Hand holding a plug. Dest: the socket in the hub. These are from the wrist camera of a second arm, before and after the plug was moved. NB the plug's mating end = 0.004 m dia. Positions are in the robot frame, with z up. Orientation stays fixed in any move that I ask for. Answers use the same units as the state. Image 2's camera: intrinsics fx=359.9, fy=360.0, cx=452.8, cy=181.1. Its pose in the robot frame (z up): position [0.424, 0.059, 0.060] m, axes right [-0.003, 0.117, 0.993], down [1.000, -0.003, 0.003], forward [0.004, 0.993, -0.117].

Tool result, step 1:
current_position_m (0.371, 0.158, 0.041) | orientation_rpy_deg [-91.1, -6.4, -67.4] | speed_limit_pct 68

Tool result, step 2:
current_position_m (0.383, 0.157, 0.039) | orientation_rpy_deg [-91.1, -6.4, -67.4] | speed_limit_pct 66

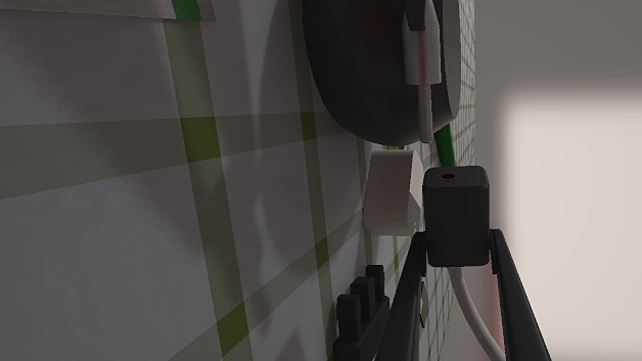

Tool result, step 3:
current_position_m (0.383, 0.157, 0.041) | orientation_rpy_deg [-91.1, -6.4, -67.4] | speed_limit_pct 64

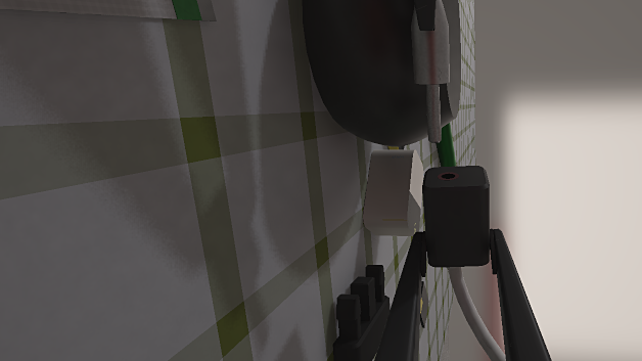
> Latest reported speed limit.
64%
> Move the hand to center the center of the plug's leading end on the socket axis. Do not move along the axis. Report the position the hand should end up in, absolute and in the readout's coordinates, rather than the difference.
(0.383, 0.157, 0.045)
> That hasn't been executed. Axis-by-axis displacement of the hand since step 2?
(0.000, 0.000, 0.002)
